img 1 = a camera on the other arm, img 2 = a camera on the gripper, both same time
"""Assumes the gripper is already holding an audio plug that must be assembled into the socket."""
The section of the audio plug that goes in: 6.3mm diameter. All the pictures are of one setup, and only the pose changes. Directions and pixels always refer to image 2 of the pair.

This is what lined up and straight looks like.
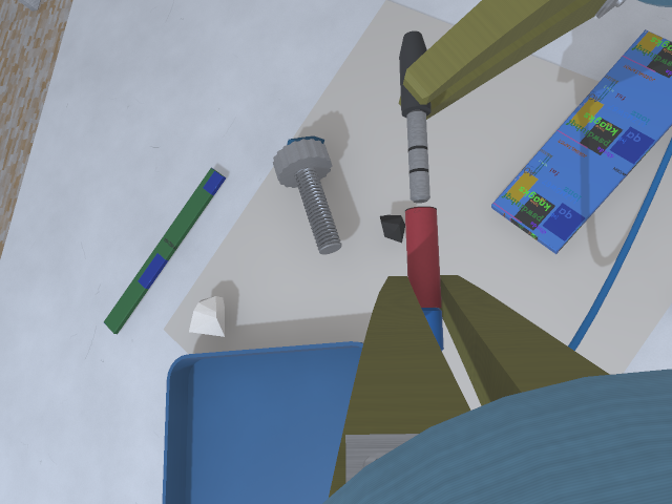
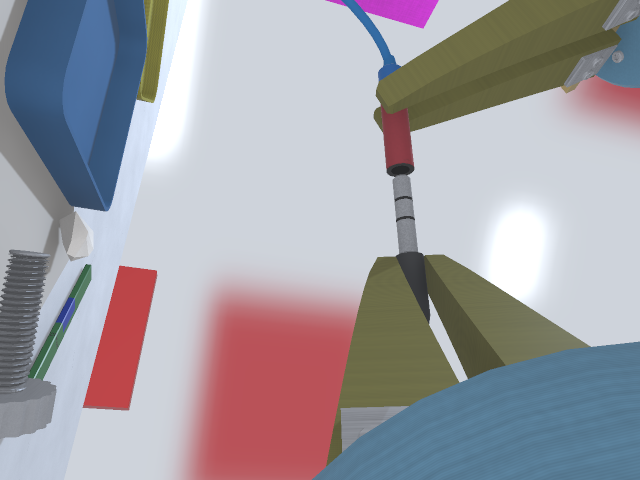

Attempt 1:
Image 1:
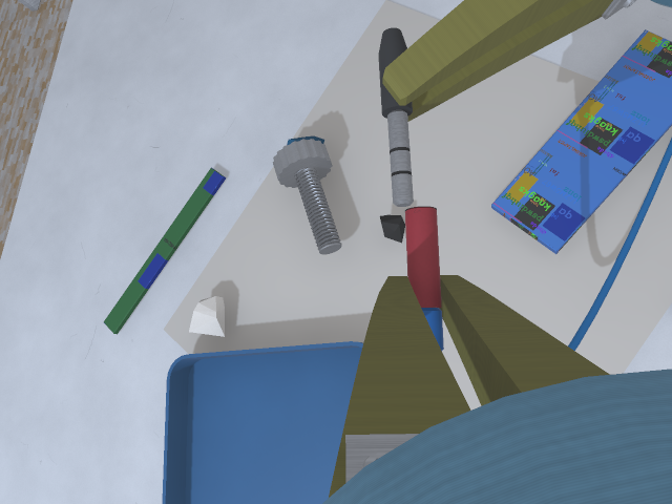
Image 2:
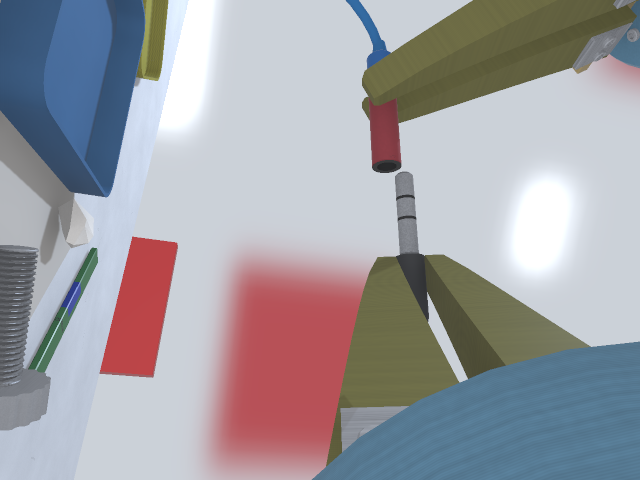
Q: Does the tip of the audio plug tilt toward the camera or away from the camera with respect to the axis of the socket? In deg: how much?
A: toward, 1°
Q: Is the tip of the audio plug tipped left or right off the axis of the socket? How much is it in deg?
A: 0°
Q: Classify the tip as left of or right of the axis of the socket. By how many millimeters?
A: right, 6 mm
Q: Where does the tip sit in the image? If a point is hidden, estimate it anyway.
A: (403, 174)
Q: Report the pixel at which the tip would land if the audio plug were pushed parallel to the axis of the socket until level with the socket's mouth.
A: (403, 173)
